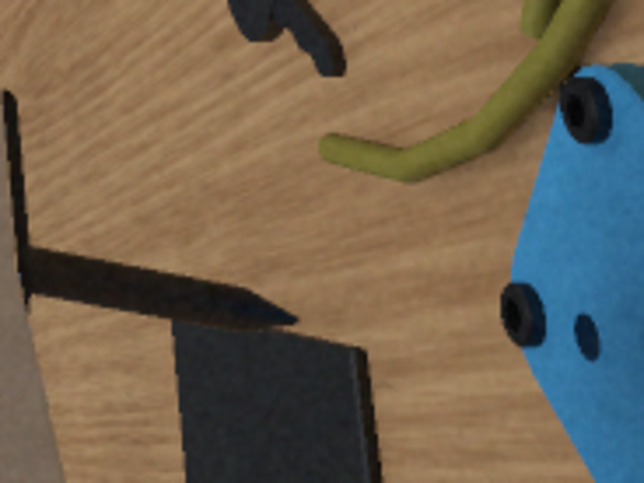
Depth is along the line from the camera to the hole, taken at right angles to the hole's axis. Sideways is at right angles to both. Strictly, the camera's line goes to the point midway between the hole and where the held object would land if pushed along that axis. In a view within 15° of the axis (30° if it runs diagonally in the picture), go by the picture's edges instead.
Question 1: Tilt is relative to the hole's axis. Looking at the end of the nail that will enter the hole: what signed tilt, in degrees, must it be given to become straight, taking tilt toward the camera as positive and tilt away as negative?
13.9°

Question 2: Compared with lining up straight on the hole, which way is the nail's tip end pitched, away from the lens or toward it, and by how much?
Away from the lens, 13.9°

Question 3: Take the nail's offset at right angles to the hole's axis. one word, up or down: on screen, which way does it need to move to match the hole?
down

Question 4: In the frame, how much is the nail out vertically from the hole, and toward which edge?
3 mm, toward the top edge

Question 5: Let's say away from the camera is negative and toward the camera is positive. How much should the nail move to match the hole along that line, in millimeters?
+1 mm

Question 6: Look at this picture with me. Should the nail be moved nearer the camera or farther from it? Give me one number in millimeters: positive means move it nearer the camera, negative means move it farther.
+1 mm

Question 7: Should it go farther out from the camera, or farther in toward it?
Farther in toward the camera, 1 mm.

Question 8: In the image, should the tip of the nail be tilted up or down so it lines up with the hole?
up

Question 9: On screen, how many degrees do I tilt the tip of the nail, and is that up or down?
11.8°, up

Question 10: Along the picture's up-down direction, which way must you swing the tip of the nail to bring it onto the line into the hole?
Upward
